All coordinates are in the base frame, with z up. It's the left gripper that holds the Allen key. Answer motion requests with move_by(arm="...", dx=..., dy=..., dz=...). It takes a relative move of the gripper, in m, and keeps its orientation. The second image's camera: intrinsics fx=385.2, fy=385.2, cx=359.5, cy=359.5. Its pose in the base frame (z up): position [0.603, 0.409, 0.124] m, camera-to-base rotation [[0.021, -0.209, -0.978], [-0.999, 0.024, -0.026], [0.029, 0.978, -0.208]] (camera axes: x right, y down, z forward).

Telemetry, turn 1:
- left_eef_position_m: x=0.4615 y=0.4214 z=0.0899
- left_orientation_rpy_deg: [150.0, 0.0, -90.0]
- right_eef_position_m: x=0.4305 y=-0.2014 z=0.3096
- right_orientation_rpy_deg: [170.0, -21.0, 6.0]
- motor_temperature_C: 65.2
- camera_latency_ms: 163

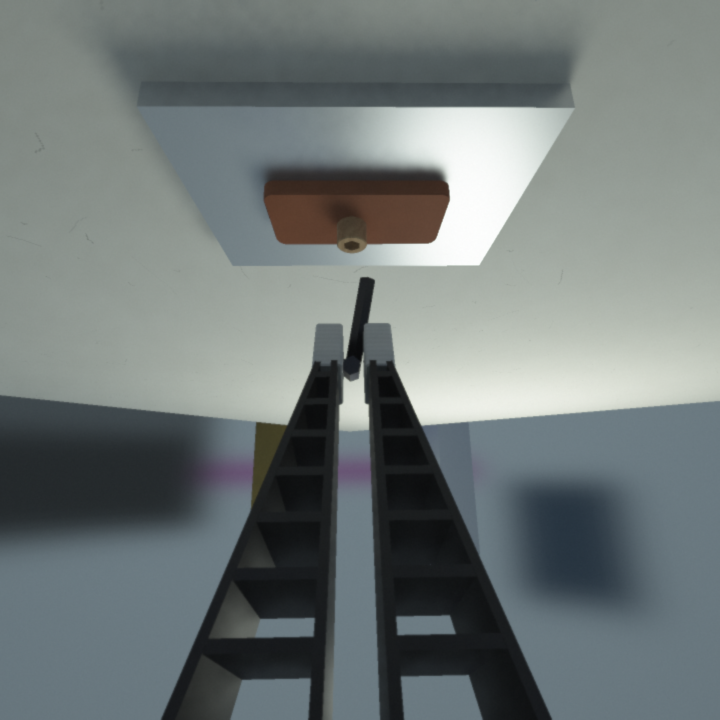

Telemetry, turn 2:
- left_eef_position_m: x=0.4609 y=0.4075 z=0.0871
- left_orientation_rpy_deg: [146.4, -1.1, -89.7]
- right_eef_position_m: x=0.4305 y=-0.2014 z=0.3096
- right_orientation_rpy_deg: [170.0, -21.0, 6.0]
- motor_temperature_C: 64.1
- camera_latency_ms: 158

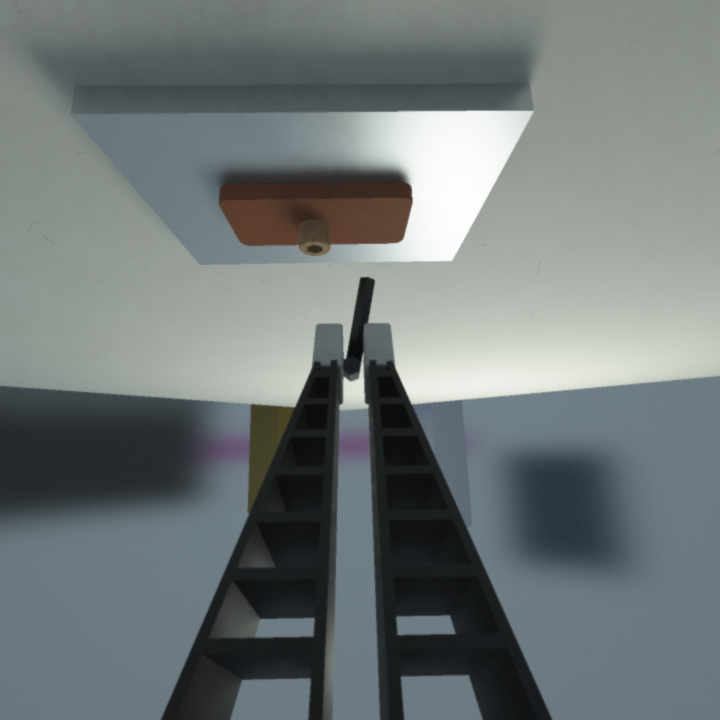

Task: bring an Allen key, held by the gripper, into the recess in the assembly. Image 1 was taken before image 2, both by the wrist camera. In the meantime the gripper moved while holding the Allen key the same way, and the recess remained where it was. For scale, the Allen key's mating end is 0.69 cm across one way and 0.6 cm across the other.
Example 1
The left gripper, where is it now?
x=0.4609 y=0.4075 z=0.0871
